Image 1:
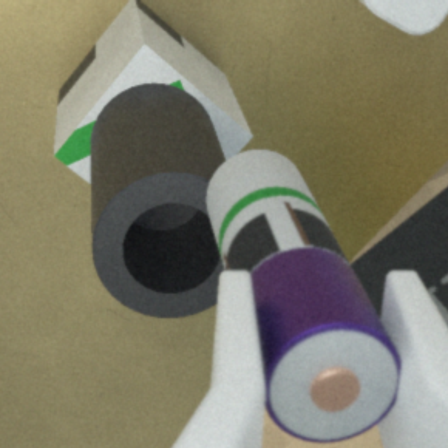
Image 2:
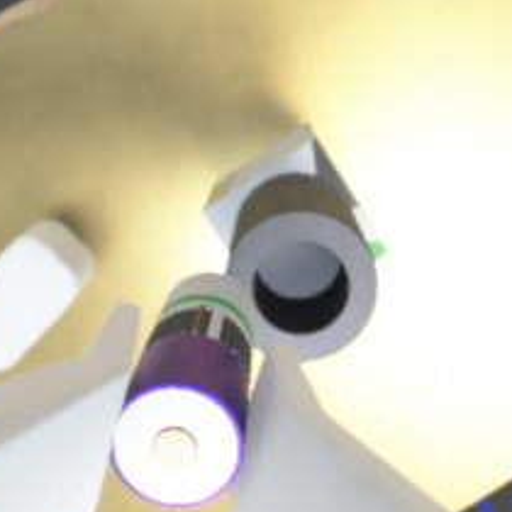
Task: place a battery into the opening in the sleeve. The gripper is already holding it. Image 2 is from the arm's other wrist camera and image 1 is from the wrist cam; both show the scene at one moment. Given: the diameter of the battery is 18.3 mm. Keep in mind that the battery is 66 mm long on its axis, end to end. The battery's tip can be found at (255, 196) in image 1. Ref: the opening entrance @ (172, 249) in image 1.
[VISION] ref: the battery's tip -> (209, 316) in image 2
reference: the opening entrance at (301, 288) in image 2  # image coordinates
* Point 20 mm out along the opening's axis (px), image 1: (181, 299)
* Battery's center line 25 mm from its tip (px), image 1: (278, 254)
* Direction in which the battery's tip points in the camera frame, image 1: [-0.08, -0.53, 0.85]
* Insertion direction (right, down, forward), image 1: [-0.08, -0.54, 0.84]
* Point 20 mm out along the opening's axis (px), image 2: (303, 315)
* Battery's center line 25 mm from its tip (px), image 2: (199, 355)
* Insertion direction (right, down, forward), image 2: [0.09, -0.21, 0.97]
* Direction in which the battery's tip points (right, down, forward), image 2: [0.10, -0.22, 0.97]
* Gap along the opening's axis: 0.2 mm
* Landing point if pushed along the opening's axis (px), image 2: (209, 315)
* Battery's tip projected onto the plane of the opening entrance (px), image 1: (254, 196)
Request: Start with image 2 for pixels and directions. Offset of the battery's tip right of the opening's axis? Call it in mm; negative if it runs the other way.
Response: -17.5
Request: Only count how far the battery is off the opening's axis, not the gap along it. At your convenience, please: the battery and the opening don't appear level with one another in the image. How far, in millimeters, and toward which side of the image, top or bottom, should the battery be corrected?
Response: Toward the top, 5.9 mm
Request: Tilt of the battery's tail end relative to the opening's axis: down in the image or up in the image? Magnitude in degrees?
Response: 0°
